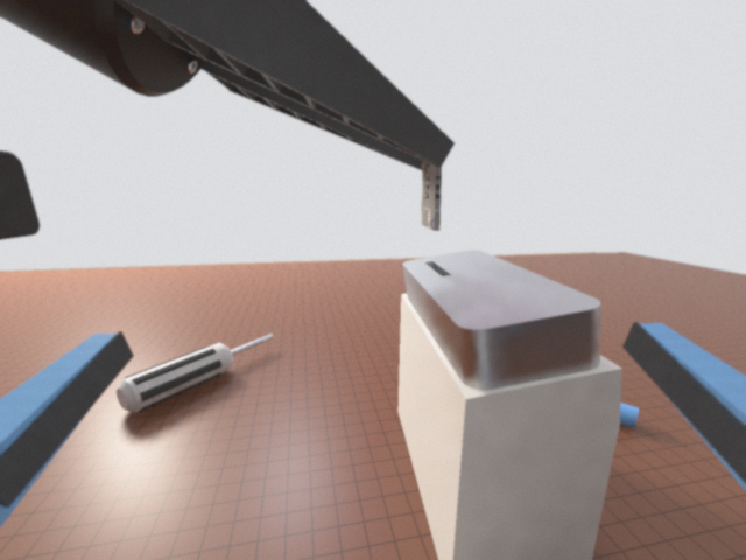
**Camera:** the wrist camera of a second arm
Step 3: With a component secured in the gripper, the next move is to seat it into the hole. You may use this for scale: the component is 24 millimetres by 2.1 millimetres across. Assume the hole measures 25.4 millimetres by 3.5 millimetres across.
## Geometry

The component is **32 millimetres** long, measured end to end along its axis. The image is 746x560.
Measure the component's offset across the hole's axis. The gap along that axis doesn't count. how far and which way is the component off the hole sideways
1.0 mm left

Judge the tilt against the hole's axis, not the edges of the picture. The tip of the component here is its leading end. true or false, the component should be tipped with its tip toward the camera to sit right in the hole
false

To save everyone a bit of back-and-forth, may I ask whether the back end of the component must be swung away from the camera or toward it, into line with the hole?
Toward

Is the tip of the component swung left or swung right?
It's swung left.

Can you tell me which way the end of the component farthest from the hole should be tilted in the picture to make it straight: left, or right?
Left
